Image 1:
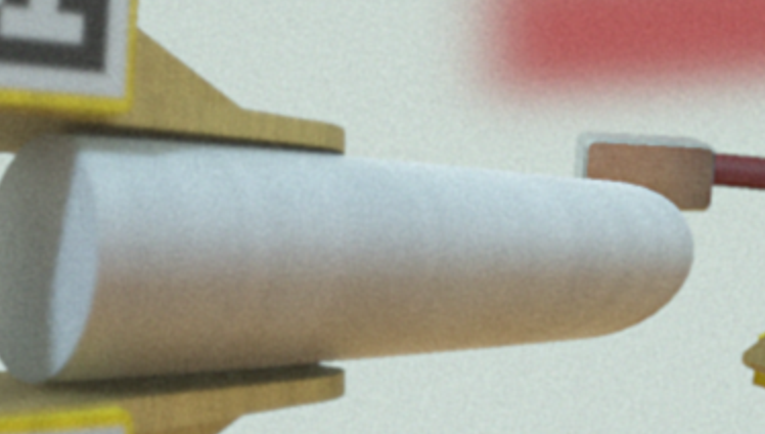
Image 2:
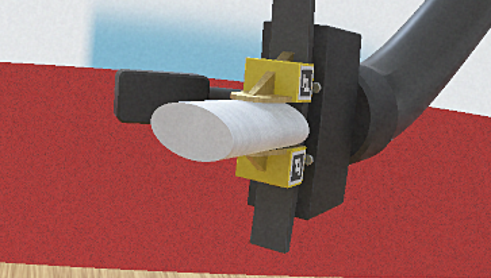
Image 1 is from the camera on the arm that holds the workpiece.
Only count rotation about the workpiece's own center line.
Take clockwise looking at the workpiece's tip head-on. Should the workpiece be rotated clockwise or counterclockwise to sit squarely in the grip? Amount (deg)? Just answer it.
Counterclockwise, 7°
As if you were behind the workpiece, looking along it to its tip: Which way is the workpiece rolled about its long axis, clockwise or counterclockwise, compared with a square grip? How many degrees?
Counterclockwise, 7°
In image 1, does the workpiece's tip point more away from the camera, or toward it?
Away
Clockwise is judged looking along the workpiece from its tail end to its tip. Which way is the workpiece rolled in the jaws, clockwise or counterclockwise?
Counterclockwise
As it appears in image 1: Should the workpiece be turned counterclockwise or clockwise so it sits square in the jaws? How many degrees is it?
Clockwise, 7°
